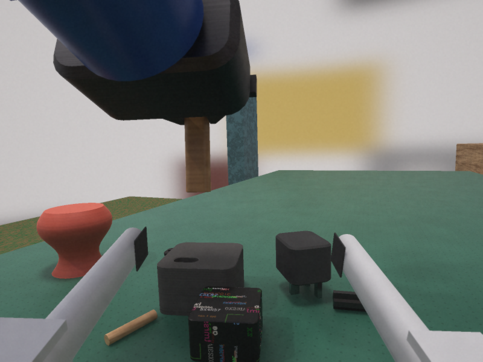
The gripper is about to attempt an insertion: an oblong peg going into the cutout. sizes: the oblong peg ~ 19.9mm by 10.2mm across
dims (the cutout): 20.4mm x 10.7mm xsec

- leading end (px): (198, 191)
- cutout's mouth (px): (186, 259)
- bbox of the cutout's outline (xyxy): [173, 256, 198, 262]
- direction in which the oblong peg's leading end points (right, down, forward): [0.02, 1.00, 0.02]
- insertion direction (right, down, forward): [0.03, 0.99, 0.12]
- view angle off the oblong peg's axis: 87°
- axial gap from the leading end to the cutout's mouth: 55.8 mm
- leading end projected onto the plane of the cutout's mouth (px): (201, 259)

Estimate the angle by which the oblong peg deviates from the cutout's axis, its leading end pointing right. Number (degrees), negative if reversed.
-1

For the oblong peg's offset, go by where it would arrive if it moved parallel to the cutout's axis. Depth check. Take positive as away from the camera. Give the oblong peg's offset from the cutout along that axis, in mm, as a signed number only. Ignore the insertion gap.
-3.5

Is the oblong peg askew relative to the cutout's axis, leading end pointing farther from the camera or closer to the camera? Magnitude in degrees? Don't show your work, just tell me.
closer, 5°

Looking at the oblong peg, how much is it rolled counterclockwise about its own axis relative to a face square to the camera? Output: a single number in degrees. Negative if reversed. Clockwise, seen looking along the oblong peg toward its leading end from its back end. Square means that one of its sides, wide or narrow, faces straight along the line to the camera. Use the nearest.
-16
